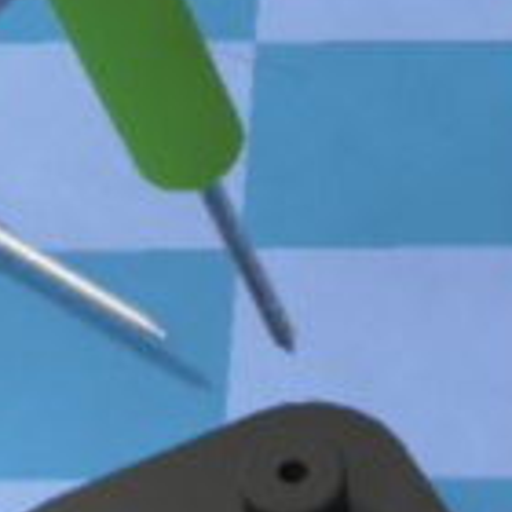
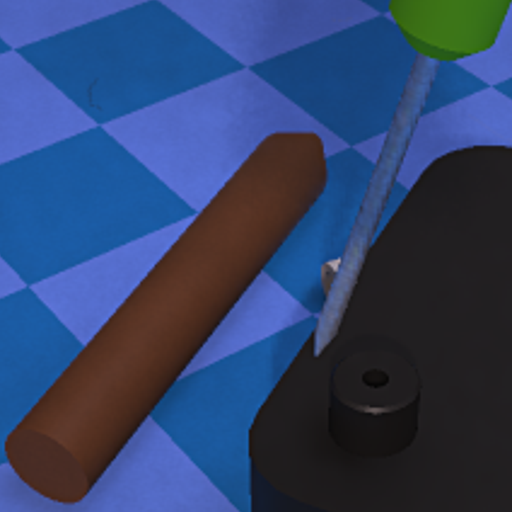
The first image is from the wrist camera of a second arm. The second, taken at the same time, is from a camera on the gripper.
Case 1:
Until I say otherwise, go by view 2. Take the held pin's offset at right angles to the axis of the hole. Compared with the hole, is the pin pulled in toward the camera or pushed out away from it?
Pulled in
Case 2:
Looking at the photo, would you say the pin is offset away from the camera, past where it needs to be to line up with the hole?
No
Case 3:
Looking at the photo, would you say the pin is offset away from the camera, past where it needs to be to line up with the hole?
No
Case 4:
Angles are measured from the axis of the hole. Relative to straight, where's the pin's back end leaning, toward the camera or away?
It's leaning away from the camera.
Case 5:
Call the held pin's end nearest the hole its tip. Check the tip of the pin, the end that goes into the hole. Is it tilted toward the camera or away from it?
Toward the camera
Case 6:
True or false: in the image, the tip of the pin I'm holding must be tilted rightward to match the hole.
True
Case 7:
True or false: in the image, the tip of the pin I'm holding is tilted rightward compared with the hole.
False
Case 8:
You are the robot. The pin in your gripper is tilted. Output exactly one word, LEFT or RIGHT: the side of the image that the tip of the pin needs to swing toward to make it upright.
RIGHT
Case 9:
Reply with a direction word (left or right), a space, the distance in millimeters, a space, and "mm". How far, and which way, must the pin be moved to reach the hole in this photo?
right 6.0 mm
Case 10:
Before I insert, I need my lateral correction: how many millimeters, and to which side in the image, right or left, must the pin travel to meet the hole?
6.0 mm, right
